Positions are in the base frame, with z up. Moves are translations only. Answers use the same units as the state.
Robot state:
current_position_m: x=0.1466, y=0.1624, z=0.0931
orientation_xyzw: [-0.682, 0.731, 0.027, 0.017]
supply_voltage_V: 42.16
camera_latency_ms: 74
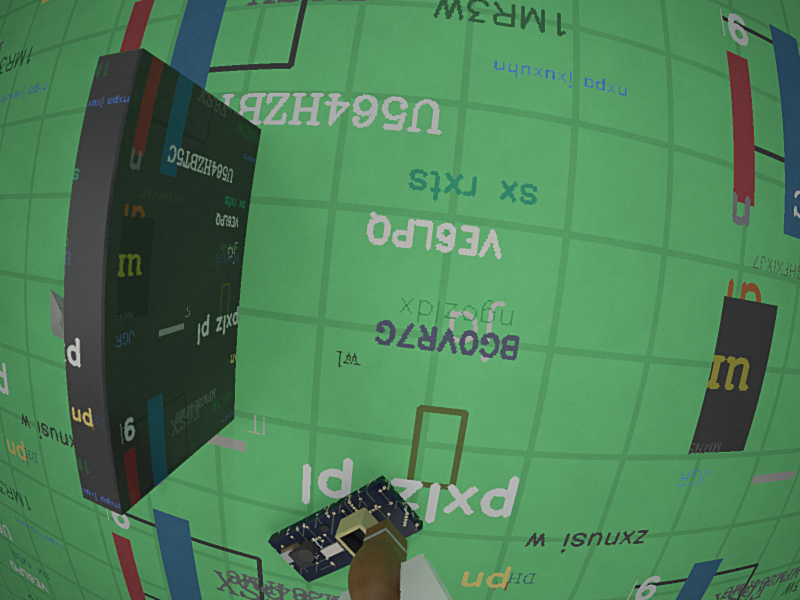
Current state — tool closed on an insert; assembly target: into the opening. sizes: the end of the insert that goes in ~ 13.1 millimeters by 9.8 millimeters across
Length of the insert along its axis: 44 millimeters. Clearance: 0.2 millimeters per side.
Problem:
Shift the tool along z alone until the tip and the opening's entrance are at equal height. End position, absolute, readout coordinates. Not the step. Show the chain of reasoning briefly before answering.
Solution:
Now at x=0.1466, y=0.1624, z=0.0931
Move by x=0.0000, y=0.0000, z=-0.0016
x: 0.1466 + 0.0000 = 0.1466
y: 0.1624 + 0.0000 = 0.1624
z: 0.0931 - 0.0016 = 0.0915
Final answer: x=0.1466, y=0.1624, z=0.0915

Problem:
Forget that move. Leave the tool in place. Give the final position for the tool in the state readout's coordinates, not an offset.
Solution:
x=0.1466, y=0.1624, z=0.0931
